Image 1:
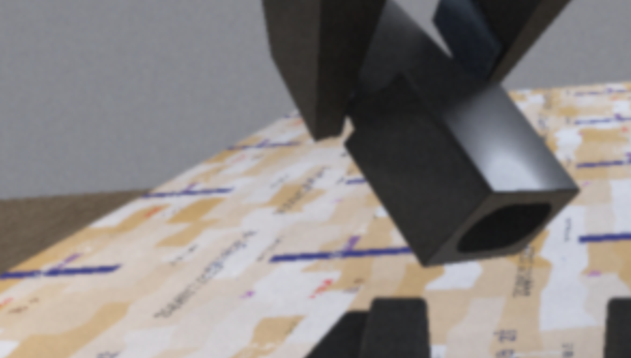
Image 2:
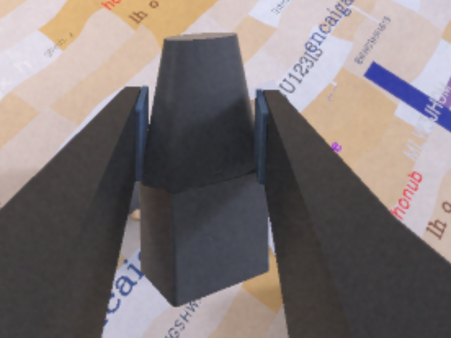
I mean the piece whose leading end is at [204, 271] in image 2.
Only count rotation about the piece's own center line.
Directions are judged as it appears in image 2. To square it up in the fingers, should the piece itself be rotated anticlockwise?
No
